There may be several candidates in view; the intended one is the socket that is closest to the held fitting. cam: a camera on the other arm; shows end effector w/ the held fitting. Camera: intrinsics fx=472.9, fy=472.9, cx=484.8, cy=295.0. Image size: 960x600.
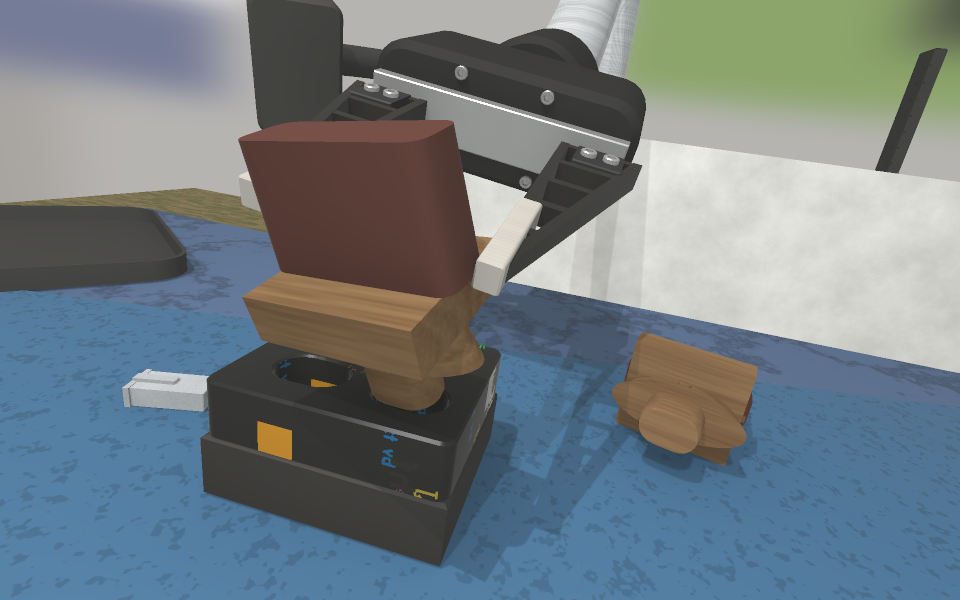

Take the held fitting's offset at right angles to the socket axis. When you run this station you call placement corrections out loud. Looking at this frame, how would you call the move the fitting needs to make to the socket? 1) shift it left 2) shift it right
2
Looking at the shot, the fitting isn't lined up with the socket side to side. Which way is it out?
Left
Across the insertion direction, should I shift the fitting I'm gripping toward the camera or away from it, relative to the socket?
I should shift it away from the camera.
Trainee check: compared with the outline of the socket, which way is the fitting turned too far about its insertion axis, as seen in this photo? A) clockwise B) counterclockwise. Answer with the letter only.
A
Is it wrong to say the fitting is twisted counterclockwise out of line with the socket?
Yes
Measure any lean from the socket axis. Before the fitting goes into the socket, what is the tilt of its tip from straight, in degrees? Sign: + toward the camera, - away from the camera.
-12°
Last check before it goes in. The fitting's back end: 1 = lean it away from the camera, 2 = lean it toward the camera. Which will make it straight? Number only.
1
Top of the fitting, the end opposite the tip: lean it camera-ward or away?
Away
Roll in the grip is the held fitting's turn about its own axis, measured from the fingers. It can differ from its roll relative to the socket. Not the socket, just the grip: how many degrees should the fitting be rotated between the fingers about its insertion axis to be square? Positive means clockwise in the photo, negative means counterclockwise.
-6°
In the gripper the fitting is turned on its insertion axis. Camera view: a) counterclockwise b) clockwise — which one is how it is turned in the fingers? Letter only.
b
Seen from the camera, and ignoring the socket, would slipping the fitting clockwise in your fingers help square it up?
No
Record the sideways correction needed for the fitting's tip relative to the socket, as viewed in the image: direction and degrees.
Left, 15°
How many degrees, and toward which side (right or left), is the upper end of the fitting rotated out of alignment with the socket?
15° to the left
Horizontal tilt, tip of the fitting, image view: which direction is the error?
Right
